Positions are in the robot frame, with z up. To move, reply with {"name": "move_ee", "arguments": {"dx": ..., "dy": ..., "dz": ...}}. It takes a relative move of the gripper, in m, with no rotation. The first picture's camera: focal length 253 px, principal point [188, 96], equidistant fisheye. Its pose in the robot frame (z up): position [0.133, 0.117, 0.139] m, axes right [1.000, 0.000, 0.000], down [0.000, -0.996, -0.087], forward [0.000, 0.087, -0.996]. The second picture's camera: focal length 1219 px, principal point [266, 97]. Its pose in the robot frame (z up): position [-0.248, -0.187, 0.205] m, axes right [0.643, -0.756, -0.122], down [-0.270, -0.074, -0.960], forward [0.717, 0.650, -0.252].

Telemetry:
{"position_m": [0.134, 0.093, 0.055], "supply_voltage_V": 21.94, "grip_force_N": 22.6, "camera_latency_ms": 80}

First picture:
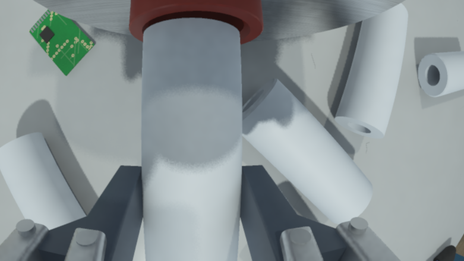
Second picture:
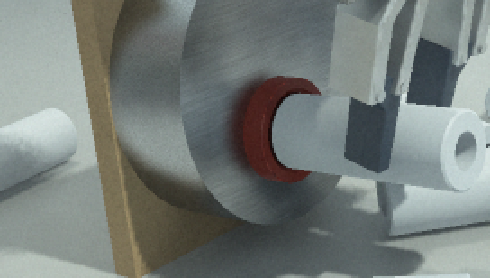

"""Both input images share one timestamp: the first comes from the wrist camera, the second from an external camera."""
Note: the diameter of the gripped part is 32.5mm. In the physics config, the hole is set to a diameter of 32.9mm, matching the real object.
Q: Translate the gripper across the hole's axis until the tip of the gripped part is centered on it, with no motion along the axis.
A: {"name": "move_ee", "arguments": {"dx": 0.002, "dy": 0.000, "dz": 0.000}}
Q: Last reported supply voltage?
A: 21.94 V
